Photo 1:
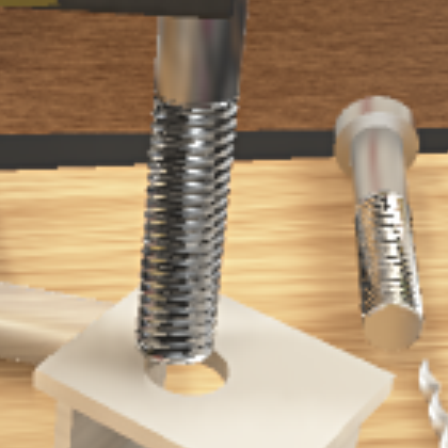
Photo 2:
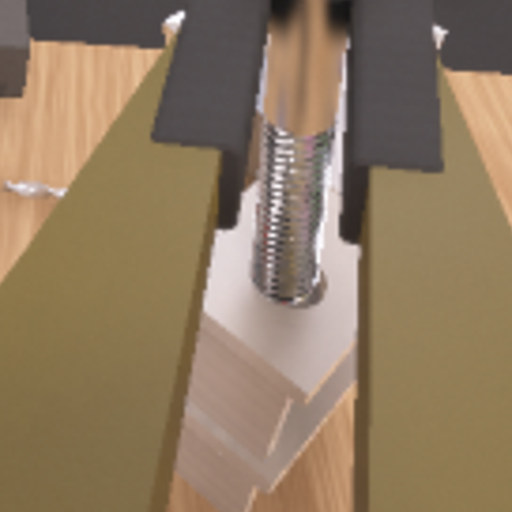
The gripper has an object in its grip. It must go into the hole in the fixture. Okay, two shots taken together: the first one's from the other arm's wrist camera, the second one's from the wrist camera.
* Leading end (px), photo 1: (174, 347)
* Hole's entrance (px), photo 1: (186, 367)
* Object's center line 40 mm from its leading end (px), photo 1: (196, 91)
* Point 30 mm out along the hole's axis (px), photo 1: (209, 198)
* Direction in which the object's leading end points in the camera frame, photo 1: [-0.01, 0.87, 0.49]
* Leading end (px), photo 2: (283, 279)
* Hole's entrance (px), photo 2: (293, 279)
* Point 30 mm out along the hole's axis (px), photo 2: (336, 158)
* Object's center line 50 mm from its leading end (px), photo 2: (305, 59)
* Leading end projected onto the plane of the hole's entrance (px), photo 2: (280, 286)
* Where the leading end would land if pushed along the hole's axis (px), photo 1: (172, 357)
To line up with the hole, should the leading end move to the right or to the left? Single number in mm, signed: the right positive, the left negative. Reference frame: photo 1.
2.2
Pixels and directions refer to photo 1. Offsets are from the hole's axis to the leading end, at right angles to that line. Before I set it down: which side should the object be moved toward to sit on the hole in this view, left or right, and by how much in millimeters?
Right, 2.2 millimeters
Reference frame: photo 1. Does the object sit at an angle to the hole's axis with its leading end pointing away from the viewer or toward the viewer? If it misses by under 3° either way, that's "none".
Toward
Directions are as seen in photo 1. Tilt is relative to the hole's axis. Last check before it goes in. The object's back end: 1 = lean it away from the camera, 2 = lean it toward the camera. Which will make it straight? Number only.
2
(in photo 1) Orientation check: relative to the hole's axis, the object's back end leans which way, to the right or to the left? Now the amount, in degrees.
Left, 2°
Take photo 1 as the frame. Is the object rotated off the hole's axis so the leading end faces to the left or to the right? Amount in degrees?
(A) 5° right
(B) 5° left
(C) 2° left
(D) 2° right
D
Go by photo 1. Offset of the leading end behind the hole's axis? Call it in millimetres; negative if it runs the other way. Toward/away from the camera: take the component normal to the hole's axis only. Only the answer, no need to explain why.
2.1
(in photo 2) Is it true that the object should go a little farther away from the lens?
Yes
